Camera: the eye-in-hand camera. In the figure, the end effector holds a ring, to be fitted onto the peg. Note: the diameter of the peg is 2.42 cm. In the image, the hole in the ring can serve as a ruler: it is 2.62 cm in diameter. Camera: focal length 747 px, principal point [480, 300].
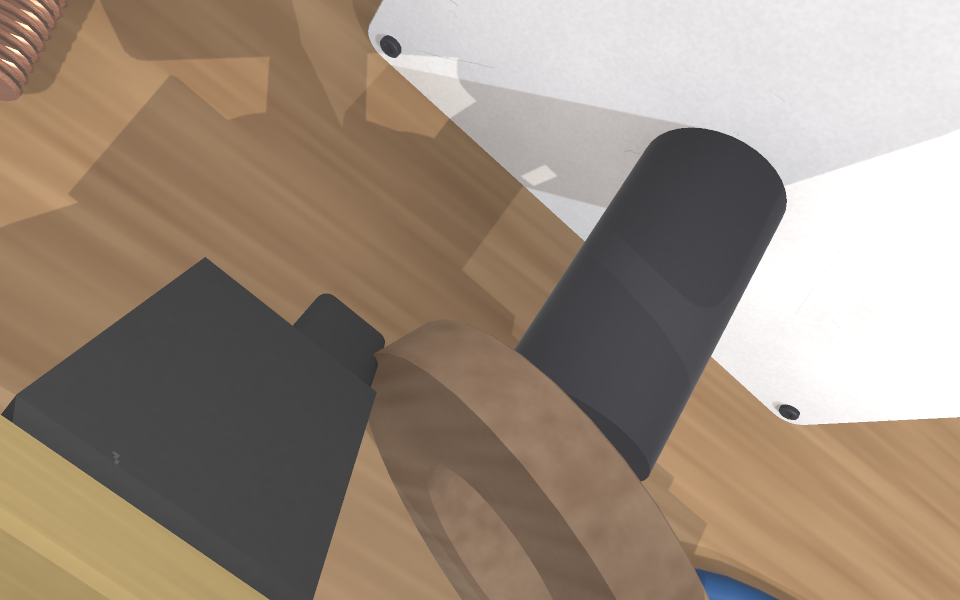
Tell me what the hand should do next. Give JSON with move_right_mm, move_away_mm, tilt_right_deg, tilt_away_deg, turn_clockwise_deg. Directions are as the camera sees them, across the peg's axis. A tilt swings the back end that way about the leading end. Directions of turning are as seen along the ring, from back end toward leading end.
{"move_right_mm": -2.9, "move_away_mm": 5.1, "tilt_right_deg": 21, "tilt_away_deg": 8, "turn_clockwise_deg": 0}
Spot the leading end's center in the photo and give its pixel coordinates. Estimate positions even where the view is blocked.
[543, 519]
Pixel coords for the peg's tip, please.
[567, 430]
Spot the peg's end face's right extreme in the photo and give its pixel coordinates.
[646, 478]
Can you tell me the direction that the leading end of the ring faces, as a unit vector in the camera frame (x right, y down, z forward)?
[0.79, -0.46, 0.41]
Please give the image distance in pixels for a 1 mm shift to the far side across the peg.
2.4
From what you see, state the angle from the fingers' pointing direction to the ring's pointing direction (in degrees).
58°
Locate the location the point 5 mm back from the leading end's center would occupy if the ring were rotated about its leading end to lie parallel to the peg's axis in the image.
[522, 555]
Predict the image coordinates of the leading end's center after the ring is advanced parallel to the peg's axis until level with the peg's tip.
[593, 431]
